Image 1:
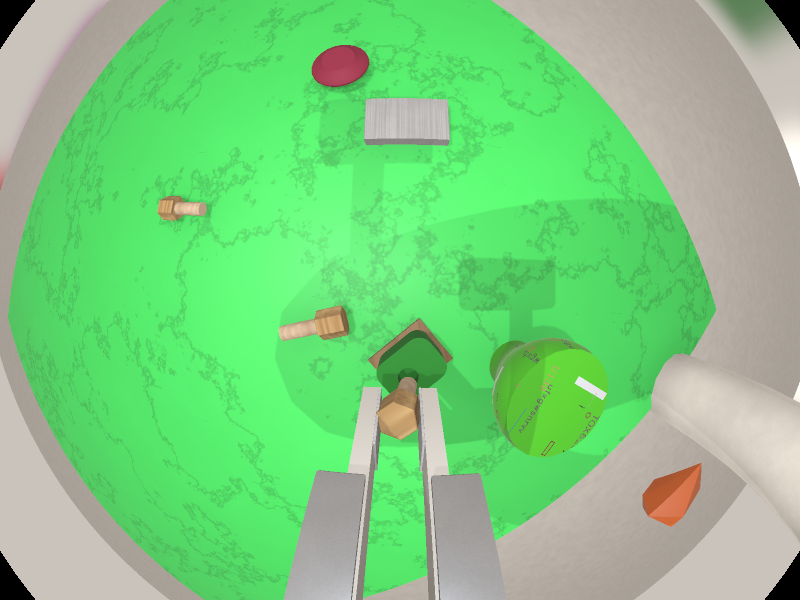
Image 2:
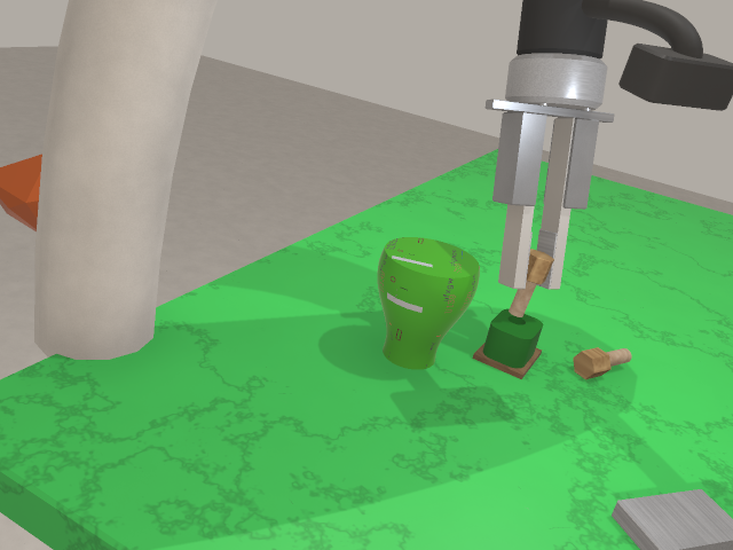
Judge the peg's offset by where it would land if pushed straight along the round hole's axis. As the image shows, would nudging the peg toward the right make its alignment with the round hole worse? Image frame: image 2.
No
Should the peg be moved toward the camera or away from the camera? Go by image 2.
toward the camera
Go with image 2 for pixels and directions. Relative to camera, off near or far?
Far
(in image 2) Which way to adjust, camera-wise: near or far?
Near.
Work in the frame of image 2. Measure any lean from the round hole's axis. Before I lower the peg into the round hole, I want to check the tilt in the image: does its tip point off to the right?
No
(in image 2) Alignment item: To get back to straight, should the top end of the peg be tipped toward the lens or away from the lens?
The top end should be tipped 5° toward the lens.
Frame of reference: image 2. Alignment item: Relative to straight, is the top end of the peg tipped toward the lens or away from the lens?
The top end is tipped 5° away from the lens.
